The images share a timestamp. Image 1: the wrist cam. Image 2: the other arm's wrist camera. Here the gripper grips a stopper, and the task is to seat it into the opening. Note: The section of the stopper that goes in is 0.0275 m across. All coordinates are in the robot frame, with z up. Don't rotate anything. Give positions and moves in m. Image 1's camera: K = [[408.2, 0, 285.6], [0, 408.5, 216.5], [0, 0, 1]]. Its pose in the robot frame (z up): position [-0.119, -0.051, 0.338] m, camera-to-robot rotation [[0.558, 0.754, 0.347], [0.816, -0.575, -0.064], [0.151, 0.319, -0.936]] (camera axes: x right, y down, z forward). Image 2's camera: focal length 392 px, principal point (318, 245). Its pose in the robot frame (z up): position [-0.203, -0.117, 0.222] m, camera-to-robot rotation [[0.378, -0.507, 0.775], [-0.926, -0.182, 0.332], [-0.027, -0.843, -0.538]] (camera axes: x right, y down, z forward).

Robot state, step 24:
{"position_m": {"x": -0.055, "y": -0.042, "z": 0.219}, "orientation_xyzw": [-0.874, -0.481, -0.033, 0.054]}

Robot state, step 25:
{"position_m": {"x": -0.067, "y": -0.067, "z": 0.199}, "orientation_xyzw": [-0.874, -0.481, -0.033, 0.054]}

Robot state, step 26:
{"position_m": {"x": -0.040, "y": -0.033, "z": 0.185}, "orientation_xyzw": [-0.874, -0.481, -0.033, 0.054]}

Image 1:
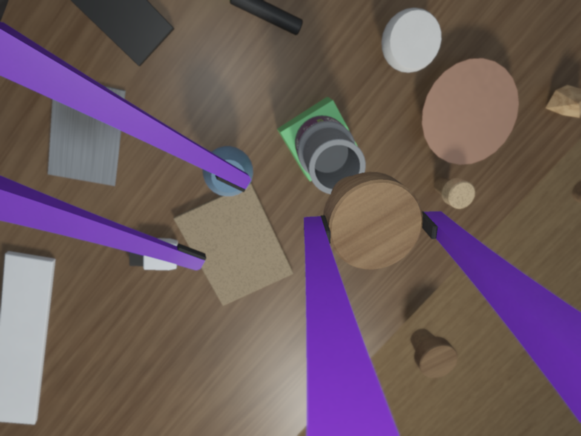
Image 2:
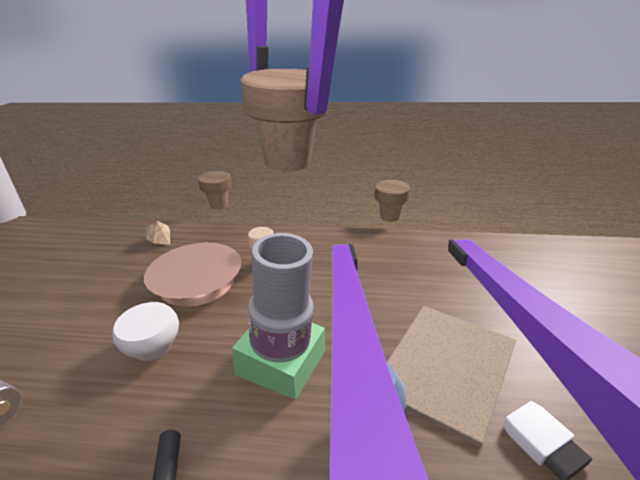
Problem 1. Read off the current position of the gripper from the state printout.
{"x": -0.040, "y": -0.033, "z": 0.185}
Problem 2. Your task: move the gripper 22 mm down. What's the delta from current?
{"x": 0.000, "y": 0.000, "z": -0.022}
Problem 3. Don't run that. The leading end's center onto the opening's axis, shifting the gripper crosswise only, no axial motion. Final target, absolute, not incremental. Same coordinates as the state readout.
{"x": -0.039, "y": -0.031, "z": 0.185}
